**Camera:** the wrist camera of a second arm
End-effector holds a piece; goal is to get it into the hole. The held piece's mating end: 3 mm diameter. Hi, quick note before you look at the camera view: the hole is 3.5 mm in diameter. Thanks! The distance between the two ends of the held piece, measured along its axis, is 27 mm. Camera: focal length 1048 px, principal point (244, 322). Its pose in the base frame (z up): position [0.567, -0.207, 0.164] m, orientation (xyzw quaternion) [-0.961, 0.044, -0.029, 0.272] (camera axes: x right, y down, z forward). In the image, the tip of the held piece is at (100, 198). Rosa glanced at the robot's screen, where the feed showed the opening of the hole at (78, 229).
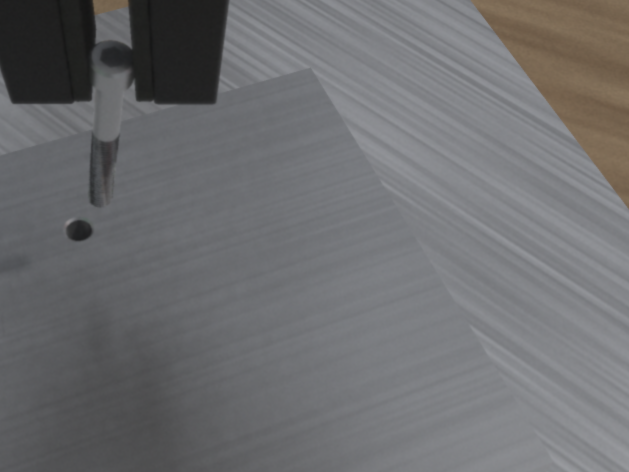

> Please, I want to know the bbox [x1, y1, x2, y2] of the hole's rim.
[65, 218, 91, 239]
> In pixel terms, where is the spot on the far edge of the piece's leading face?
(98, 187)
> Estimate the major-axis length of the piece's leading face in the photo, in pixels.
25 px
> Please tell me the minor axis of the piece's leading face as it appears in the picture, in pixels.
21 px
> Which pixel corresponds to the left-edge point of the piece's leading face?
(87, 199)
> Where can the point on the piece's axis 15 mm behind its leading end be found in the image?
(106, 125)
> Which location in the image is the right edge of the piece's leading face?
(112, 197)
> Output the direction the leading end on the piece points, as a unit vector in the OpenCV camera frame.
[-0.17, 0.41, 0.89]
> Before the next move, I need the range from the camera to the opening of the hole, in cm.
14.3 cm
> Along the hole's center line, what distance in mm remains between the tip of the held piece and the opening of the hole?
13.4 mm
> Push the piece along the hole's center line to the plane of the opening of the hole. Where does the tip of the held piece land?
(108, 262)
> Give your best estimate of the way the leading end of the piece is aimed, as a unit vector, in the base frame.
[-0.13, 0.13, -0.98]
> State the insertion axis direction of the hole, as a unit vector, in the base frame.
[0.00, 0.00, -1.00]
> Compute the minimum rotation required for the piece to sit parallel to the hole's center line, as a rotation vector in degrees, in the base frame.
[-8, -7, 0]
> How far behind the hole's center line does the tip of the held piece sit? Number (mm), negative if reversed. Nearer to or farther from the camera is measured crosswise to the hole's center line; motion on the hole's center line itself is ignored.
-6.1
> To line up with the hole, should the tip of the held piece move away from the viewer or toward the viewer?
Away
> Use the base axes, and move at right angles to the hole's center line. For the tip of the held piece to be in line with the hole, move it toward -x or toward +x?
-x
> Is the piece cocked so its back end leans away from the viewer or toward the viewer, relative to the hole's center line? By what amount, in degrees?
Toward, 8°
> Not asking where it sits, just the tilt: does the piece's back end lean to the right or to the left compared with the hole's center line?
Right
